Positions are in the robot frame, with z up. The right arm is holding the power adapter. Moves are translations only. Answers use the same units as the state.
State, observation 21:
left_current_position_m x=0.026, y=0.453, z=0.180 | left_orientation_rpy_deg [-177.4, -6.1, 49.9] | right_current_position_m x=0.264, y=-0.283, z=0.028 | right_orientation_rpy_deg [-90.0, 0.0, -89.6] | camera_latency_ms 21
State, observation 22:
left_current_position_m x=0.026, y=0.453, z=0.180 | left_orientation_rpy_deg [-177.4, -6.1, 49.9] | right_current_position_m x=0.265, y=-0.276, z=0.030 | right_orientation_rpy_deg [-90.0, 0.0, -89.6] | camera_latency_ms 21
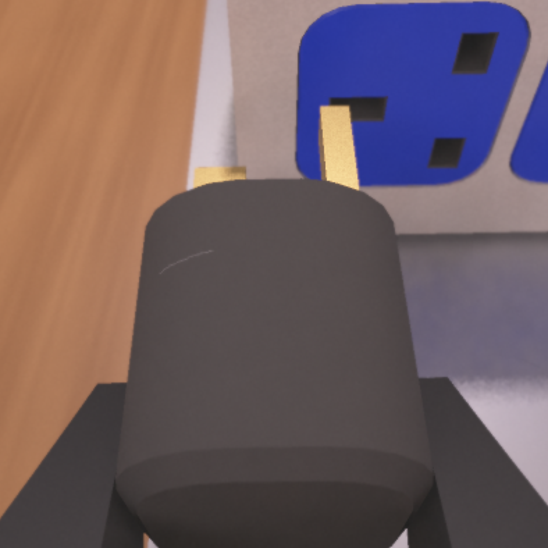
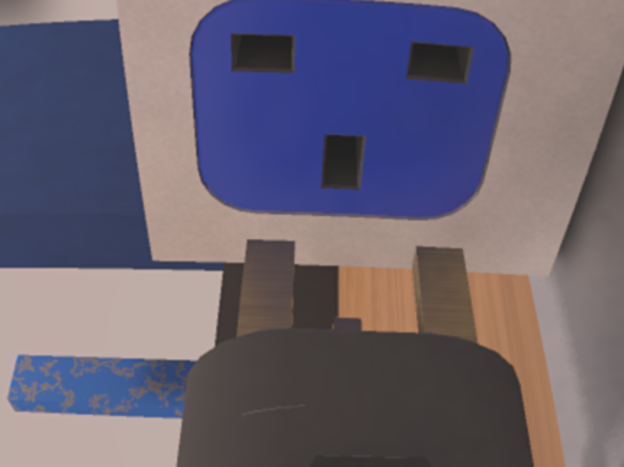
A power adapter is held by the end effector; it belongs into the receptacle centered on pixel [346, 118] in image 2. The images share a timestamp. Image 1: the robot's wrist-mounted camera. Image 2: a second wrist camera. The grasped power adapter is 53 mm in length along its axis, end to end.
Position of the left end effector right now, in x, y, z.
x=0.026, y=0.453, z=0.180

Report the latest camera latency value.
21 ms

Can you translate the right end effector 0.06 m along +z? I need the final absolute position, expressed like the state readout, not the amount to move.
x=0.265, y=-0.276, z=0.090
